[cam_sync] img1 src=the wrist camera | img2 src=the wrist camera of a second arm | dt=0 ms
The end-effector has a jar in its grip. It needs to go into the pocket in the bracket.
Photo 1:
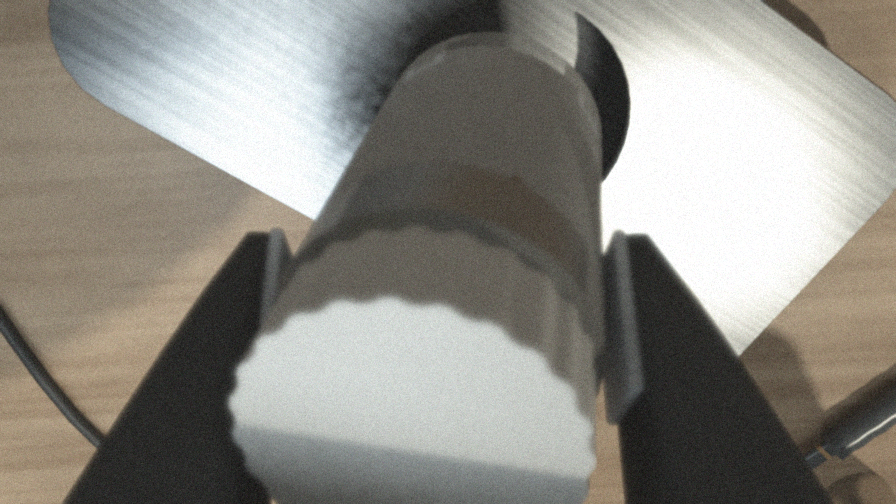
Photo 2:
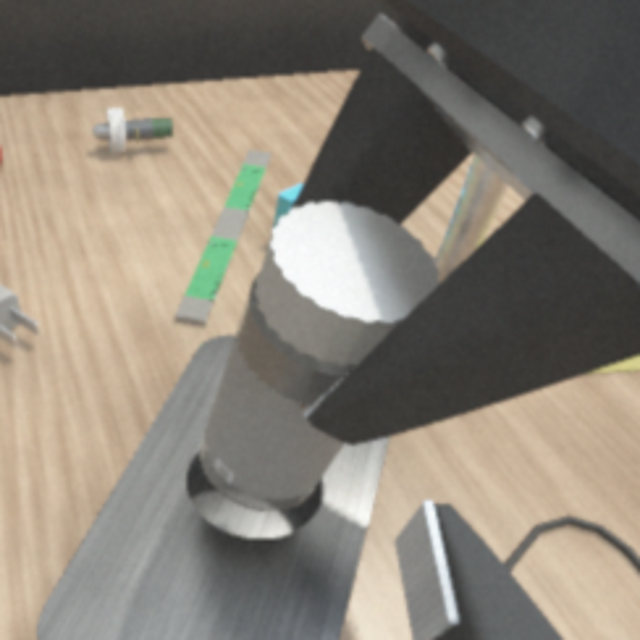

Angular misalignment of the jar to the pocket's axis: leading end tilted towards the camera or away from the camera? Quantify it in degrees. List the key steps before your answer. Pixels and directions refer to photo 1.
Leading end at [492, 135]
50 mm back along its center line: [446, 303]
If it were straight, that would be at [516, 270]
The difference has a component of 21.5 px away from the camera
At about 7.36 px/mm, that's 21.5 / 7.36 = 2.9 mm
Its tail end leans asin(2.9 / 50) = 3° that way, so its leading end points towards the camera
So: Towards, 3 degrees
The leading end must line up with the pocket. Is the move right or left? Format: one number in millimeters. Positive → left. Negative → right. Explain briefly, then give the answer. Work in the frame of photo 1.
Leading end at [492, 135], pocket at [511, 119]
Gap along the axis ≈ 15.0 mm
Pushed straight in, it lands at [487, 110]
Its miss has a component of 20.9 px left
Scale that way ≈ 5.26 px/mm
Offset = 20.9 / 5.26 = 4.0 mm
So: -4.0
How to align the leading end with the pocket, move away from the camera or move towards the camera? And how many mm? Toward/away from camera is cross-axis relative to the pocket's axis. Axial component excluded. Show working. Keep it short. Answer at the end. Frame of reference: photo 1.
Photo 1: leading end at [492, 135], pocket at [511, 119]
Photo 2: leading end at [258, 462], pocket at [254, 481]
Let g be the gap along the axis, d the offset away from photo 1's camera, and s the offset to the right in photo 1
s ≈ -4.0 mm
In photo 1 it looks 1.7 mm out along the axis: 0.31 g + 0.95 d + 0.04 s = 1.7
In photo 2 it looks 6.2 mm out along the axis: 0.66 g + 0.46 d + 0.6 s = 6.2
Solving: g = 15.1 mm, d = -3.0 mm
So: Away, 3.0 mm
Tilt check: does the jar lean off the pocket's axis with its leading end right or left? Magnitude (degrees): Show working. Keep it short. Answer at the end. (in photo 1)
Leading end at [492, 135]
50 mm back along its center line: [446, 303]
If it were straight, that would be at [516, 270]
The difference has a component of 76.3 px left
At about 8.4 px/mm, that's 76.3 / 8.4 = 9.1 mm
Its tail end leans asin(9.1 / 50) = 10° that way, so its leading end points right
So: Right, 10 degrees
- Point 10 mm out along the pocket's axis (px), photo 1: [515, 136]
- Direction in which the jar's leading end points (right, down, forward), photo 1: [0.16, -0.53, 0.83]
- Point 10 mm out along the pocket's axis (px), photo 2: [258, 461]
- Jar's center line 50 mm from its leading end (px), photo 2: [315, 344]
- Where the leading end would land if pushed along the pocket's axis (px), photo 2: [252, 492]
